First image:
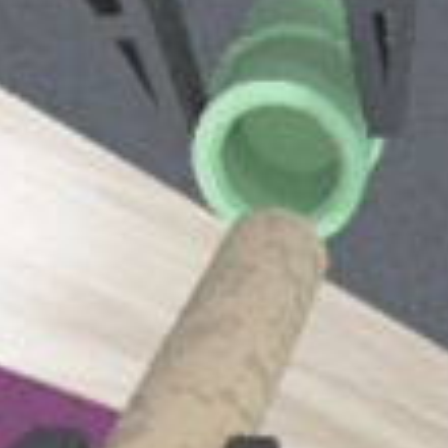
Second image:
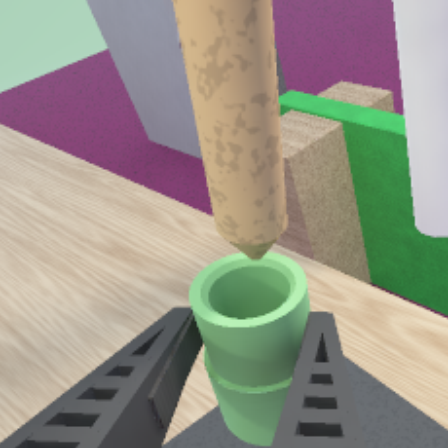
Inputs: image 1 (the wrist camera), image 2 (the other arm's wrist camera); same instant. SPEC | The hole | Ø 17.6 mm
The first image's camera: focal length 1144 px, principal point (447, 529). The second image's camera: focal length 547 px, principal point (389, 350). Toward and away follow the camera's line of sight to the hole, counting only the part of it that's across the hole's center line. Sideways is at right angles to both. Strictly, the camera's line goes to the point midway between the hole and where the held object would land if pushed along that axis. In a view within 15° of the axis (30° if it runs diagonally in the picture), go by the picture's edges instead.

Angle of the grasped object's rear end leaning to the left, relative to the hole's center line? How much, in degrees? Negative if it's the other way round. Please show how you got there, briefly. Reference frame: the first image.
Leading end at (290, 227)
50 mm back along its center line: (194, 419)
If it were straight, that would be at (226, 424)
The difference has a component of 31.3 px to the left
At about 8.79 px/mm, that's 31.3 / 8.79 = 3.6 mm
Its rear end leans asin(3.6 / 50) = 4° that way, so its leading end points to the right
Answer: 4

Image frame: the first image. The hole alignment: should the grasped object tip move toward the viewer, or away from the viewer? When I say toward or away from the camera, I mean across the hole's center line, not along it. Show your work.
The first image: leading end at (290, 227), hole at (279, 167)
The second image: leading end at (256, 256), hole at (248, 286)
Let g be the gap along the axis, d the offset away from the first image's camera, and s the offset to the right in the first image
s ≈ 4.4 mm
In the first image it looks 7.4 mm out along the axis: 0.44 g + 0.9 d - 0.03 s = 7.4
In the second image it looks 6.3 mm out along the axis: 0.77 g + 0.41 d + 0.49 s = 6.3
Solving: g = 1.3 mm, d = 7.8 mm
Answer: toward
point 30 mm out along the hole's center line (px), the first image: (241, 267)
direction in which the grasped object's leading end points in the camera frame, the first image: [0.12, -0.65, 0.75]
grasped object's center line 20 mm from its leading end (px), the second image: (245, 175)
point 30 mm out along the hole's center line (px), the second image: (217, 155)
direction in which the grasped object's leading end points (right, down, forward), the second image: [-0.08, 0.66, 0.75]
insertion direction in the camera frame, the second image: [-0.01, 0.68, 0.73]
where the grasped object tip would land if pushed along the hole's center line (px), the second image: (257, 260)
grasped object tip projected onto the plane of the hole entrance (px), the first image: (291, 223)
